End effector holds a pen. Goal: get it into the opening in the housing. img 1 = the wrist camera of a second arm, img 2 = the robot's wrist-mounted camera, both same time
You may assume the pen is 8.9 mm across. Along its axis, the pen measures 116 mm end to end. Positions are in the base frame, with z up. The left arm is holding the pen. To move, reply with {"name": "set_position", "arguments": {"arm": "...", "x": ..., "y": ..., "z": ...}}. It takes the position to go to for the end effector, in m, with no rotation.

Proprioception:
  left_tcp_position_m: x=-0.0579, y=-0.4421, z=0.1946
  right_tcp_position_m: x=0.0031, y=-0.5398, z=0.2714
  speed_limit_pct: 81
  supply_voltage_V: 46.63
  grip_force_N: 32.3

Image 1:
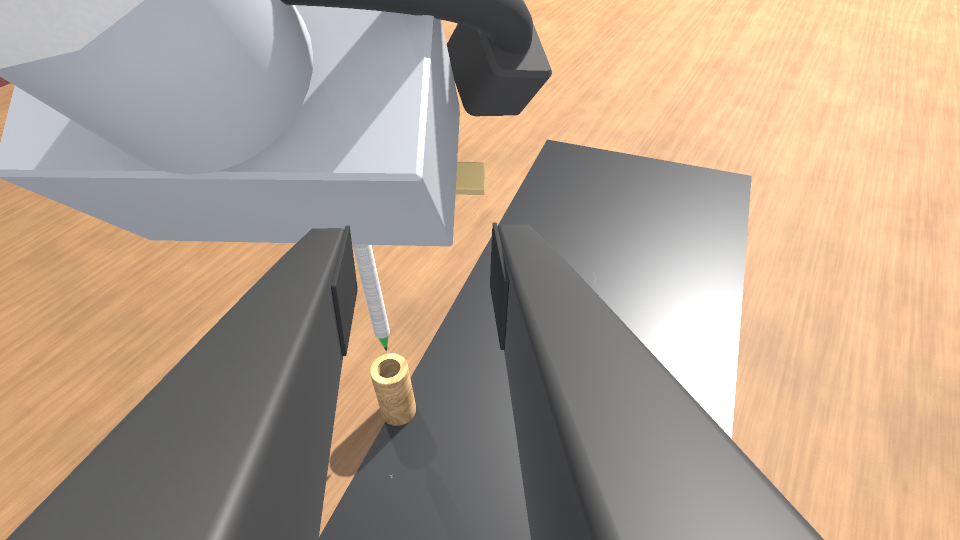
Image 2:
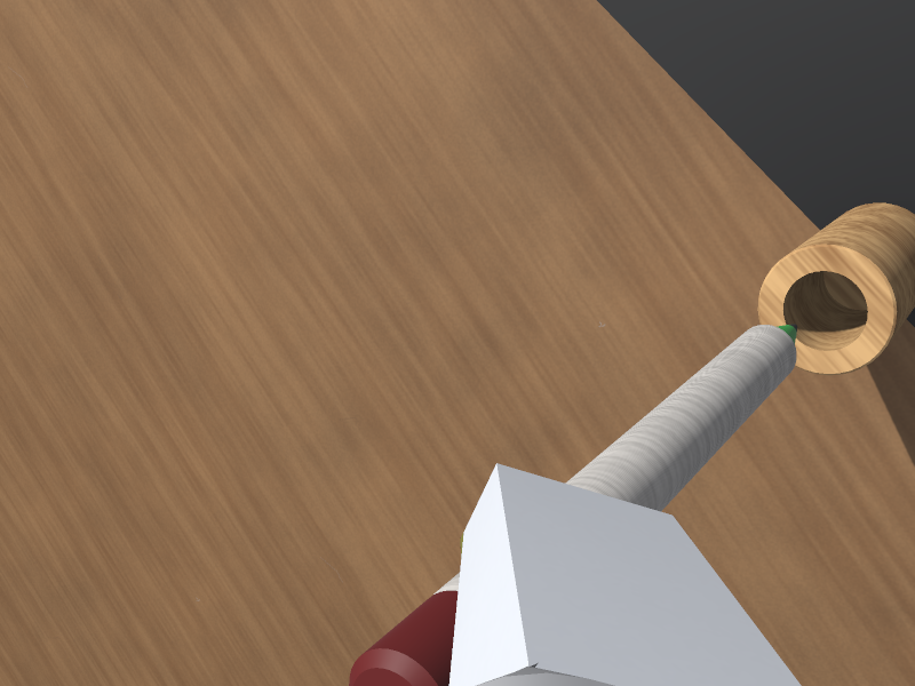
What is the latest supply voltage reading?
46.63 V
